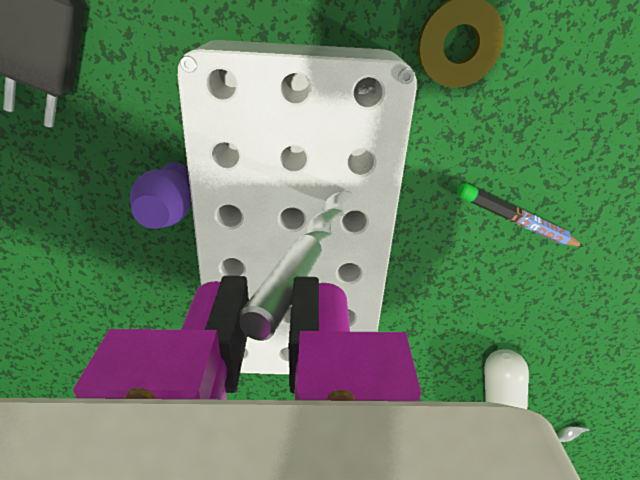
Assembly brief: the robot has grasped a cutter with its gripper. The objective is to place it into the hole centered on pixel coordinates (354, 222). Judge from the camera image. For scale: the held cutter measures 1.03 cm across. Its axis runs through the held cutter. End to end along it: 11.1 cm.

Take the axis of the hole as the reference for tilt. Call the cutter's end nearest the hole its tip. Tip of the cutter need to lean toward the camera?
Yes

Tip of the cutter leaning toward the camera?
No

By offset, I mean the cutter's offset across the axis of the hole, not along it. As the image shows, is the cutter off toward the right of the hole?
No

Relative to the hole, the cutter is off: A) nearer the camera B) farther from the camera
A

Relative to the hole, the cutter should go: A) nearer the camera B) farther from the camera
B

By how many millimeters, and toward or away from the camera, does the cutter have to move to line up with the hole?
15 mm away from the camera.

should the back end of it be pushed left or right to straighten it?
right

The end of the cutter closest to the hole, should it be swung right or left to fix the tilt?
It should be swung left.

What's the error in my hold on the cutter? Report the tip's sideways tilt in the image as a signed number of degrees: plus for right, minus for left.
13°
